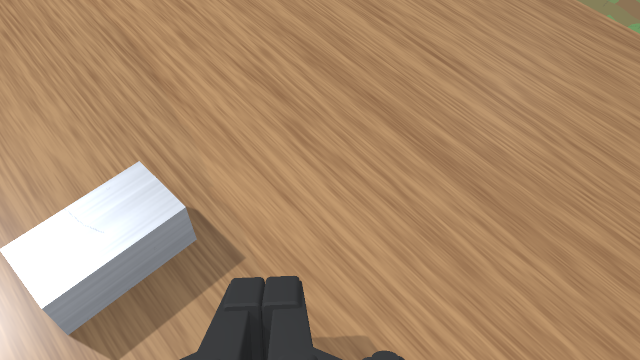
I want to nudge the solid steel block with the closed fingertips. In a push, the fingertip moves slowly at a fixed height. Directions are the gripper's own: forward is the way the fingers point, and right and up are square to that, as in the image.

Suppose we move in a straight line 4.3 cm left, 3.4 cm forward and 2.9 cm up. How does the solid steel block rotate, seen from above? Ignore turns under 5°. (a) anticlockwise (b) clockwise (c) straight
a

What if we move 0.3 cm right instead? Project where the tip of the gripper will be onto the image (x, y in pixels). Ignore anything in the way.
(278, 317)

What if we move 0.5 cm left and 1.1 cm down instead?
(249, 359)

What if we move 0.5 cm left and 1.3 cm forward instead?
(252, 296)

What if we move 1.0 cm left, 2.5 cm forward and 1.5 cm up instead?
(233, 230)

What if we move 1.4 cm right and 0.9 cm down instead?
(326, 349)
